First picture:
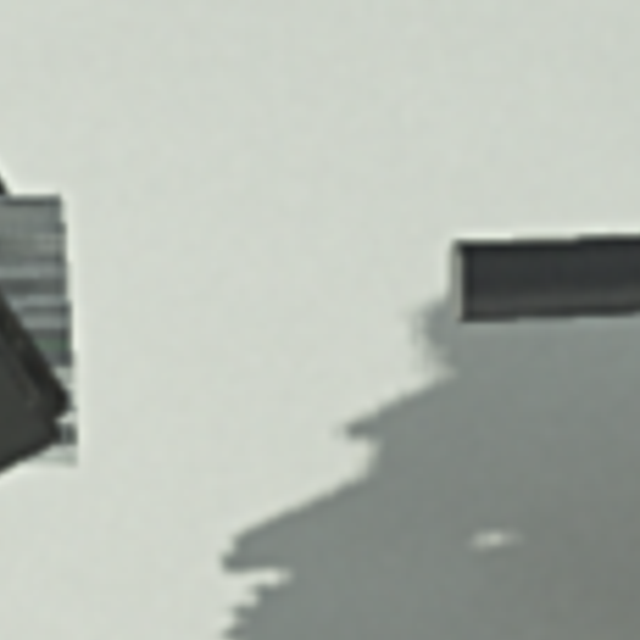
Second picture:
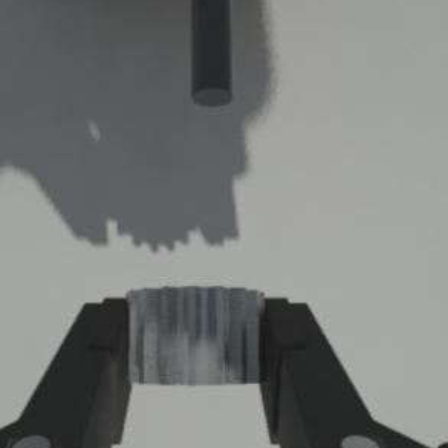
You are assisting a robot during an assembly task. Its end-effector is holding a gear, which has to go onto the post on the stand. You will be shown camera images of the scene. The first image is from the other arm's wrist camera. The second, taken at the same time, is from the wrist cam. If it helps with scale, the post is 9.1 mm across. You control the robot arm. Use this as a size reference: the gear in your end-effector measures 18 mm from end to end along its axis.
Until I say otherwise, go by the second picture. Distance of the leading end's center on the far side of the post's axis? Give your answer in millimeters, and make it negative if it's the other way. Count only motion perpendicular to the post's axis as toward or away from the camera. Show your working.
The second picture: leading end at (195,293), post at (212,98)
The first picture: leading end at (69,329), post at (455,282)
Let g be the gap along the axis, d the offset away from the second picture's camera, and s the offset to the right in the second picture
s ≈ -3.8 mm
In the second picture it looks 40.0 mm out along the axis: 0.91 g + 0.42 d + 0.01 s = 40.0
In the first picture it looks 3.2 mm across the axis (down is positive): 0.91 d + 0.41 s = 3.2
Solving: g = 41.6 mm, d = 5.2 mm
Final answer: 5.2
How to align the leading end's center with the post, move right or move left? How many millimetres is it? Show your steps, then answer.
Leading end at (195,293), post at (212,98)
Gap along the axis ≈ 41.7 mm
Pushed straight on, it lands at (195,108)
Its miss has a component of 17.1 px left
Scale that way ≈ 4.54 px/mm
Offset = 17.1 / 4.54 = 3.8 mm
Final answer: 3.8 mm right
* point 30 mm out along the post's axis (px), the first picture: (179,294)
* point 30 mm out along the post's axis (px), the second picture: (213,234)
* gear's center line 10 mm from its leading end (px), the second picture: (195,340)
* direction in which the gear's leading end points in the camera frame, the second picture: [0.00, -0.99, 0.15]
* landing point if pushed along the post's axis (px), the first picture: (447,311)
